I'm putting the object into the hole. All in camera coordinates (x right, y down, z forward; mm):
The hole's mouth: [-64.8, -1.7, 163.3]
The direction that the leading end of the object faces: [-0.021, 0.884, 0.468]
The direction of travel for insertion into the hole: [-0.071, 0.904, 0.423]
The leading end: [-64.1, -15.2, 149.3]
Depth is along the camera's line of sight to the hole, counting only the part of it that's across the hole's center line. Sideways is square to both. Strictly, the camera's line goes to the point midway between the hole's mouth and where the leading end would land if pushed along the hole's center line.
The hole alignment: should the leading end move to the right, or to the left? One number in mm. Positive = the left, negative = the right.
-3.2

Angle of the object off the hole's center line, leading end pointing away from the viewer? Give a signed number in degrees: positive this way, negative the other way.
2

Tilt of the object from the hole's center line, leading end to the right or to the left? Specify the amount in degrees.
4° right

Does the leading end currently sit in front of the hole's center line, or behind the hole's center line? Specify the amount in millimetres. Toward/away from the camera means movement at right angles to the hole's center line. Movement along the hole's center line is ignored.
6.1 mm in front
